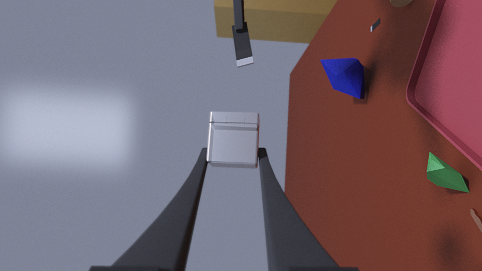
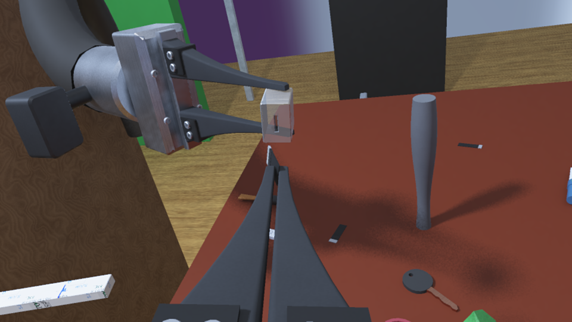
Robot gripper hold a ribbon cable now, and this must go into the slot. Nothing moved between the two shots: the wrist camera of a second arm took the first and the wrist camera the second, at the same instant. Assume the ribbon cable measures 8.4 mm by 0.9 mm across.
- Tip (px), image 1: (245, 65)
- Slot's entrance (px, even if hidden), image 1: (235, 116)
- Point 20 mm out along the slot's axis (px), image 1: (238, 77)
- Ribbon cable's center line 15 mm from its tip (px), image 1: (242, 43)
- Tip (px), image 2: (268, 154)
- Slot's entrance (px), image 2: (276, 123)
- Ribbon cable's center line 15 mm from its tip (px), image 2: (273, 164)
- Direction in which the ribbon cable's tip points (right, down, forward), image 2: [-0.18, -0.31, 0.93]
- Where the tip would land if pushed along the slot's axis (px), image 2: (274, 129)
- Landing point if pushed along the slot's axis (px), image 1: (242, 115)
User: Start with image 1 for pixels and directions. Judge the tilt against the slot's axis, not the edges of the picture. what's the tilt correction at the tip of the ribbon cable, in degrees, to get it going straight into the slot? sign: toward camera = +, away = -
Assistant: -17°
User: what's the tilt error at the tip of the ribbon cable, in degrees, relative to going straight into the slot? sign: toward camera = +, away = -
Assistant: +17°
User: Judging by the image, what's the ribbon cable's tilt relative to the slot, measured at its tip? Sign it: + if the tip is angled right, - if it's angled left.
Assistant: 9°
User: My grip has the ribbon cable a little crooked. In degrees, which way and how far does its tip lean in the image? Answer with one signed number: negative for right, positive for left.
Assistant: -9°
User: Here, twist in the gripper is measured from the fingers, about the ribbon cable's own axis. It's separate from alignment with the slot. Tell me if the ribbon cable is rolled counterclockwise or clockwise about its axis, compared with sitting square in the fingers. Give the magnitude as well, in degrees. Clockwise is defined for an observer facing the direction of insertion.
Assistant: 5° clockwise
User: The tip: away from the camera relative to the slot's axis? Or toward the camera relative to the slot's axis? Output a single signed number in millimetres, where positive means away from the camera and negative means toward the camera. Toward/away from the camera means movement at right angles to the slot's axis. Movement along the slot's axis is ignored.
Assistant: -1.6
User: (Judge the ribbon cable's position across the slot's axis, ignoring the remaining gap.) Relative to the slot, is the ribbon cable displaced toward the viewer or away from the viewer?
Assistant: Toward the viewer
